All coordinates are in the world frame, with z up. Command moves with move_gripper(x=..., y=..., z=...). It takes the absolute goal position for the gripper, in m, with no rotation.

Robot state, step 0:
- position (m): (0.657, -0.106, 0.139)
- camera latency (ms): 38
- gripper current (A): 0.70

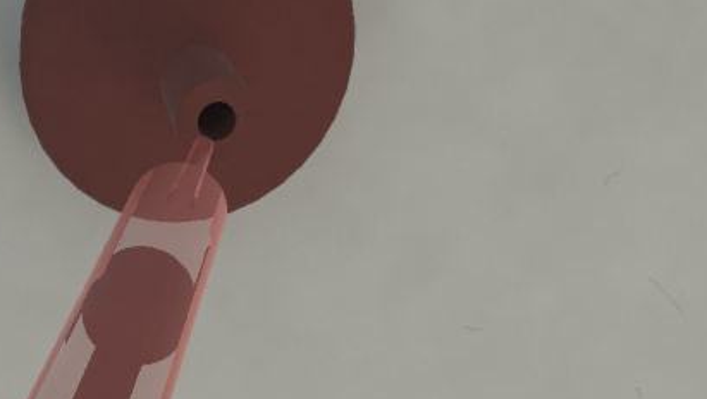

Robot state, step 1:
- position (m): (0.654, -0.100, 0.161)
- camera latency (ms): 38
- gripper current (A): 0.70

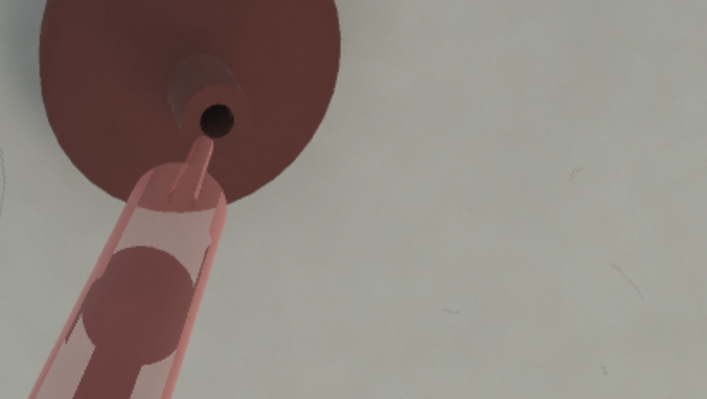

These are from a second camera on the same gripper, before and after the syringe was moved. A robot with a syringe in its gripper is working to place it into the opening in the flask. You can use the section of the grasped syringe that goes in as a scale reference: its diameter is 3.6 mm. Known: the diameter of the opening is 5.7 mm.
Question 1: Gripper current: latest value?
0.70 A

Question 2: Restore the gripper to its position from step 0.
move_gripper(x=0.657, y=-0.106, z=0.139)

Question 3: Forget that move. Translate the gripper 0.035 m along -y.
move_gripper(x=0.654, y=-0.135, z=0.161)
